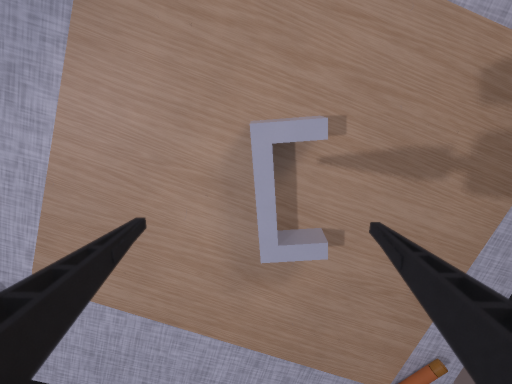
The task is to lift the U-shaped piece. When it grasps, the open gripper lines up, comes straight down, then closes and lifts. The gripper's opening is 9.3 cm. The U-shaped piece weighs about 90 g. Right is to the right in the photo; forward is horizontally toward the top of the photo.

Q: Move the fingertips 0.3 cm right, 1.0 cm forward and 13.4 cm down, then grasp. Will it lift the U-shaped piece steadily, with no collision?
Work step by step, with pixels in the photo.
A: Open fingertips: [207, 147] and [317, 149]
Their height above the table: 0.9 cm
Way in: clear.
The fingers overlap it by 2.1 cm from their tips.
Width at the pads: 1.5 cm
Once gripped, the pads press on it about 5° from head-on.
Weight: about 90 g
Center of mass: [279, 191], 3.9 cm horizontally from the middle of where it's gripped
The pads can hold that.
Answer: Yes.
